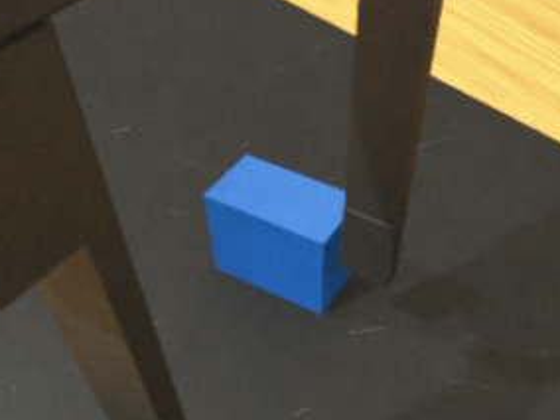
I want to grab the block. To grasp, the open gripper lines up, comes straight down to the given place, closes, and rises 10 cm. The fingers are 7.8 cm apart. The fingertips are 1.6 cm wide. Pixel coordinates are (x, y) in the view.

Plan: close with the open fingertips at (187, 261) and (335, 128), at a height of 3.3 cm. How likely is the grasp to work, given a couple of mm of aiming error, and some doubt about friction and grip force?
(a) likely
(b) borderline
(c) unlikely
b
